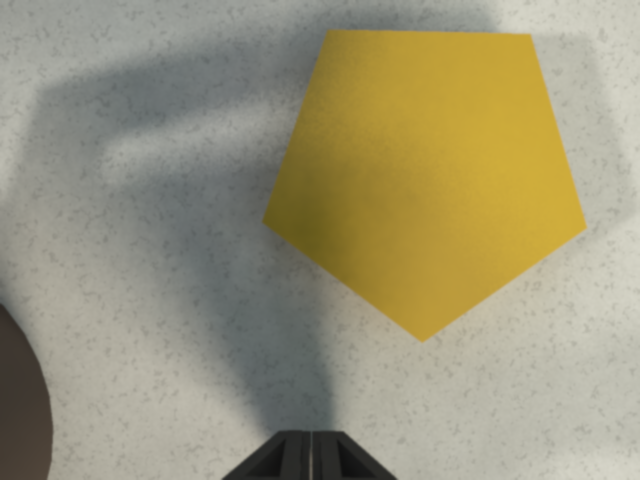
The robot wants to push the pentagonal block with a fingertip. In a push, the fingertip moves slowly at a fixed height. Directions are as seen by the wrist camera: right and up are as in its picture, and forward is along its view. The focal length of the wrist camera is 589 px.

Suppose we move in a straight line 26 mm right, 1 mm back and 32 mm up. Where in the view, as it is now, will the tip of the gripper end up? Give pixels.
(442, 297)

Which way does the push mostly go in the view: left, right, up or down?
up

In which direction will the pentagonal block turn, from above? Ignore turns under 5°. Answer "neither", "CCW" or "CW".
CCW
